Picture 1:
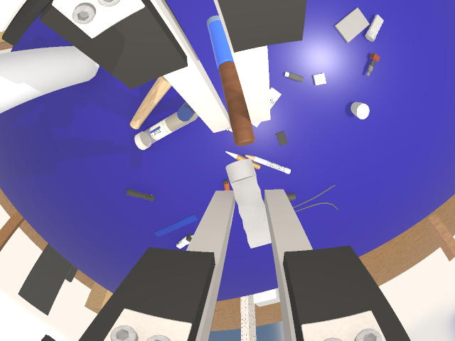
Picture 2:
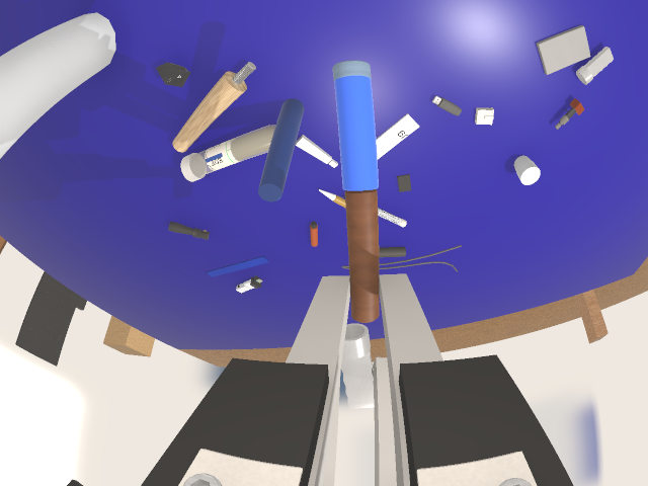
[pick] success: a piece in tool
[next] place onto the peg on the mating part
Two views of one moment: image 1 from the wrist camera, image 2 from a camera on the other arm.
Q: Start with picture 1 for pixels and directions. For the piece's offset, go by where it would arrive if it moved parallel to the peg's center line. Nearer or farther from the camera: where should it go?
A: nearer
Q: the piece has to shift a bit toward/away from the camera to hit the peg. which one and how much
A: toward, 3.9 mm
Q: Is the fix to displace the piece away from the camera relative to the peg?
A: No
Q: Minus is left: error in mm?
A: -7.3 mm
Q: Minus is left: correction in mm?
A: 7.3 mm
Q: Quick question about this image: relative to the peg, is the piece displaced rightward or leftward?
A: It's displaced leftward.
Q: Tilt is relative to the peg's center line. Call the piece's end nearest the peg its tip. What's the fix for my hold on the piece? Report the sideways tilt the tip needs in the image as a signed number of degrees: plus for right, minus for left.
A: 6.1°
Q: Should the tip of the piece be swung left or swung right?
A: It should be swung right.
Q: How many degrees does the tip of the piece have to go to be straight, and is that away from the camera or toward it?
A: 4.6°, toward the camera
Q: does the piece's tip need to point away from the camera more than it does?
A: no
